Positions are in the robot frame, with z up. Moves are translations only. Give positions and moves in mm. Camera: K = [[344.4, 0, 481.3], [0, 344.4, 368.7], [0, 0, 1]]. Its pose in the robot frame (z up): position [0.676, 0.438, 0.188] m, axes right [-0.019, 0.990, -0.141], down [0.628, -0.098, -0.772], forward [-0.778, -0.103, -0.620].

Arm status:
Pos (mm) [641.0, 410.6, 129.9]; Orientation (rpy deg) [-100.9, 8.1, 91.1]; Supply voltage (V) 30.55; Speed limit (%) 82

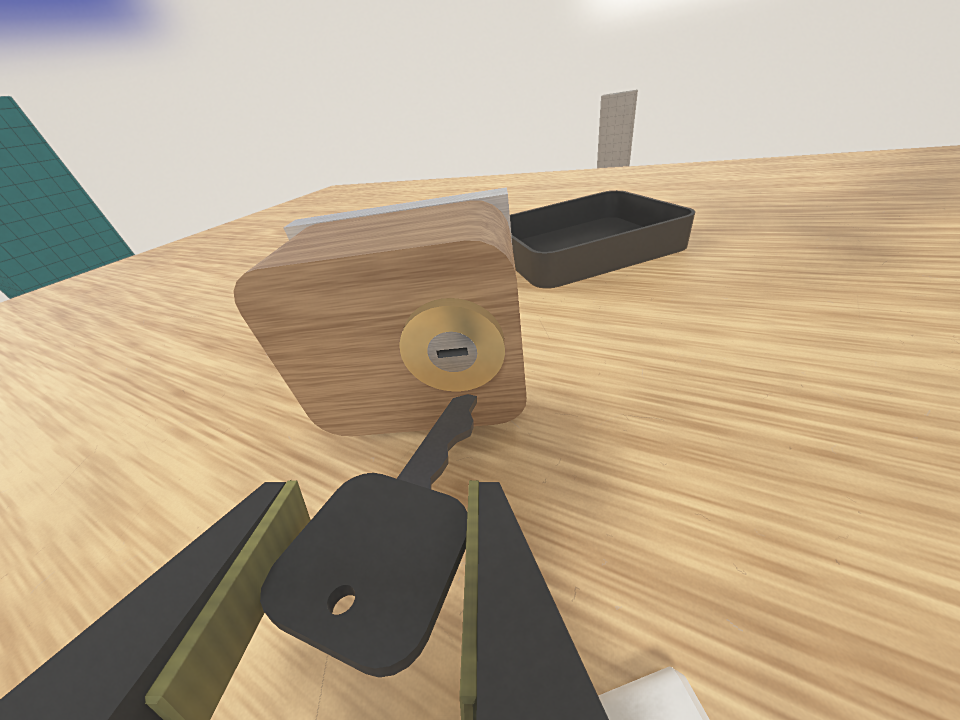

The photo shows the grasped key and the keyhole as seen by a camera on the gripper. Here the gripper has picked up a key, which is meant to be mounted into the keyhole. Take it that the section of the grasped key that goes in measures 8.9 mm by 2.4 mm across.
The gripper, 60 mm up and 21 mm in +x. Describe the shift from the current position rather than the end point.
[21.0, 0.0, 60.0]

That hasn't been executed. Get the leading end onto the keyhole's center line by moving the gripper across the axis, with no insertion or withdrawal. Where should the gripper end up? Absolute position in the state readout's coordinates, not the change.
[641.0, 404.9, 135.8]
